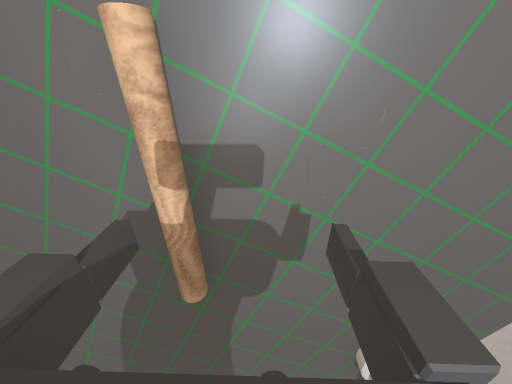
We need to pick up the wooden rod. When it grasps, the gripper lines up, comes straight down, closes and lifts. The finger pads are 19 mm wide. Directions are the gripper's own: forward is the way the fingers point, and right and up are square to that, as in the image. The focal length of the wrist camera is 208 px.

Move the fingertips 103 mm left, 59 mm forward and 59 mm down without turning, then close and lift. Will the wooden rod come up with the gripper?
No

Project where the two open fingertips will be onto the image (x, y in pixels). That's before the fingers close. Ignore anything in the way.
(73, 243) and (181, 245)

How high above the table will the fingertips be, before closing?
10 mm

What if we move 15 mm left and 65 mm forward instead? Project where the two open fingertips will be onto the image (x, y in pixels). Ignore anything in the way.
(160, 181) and (285, 183)
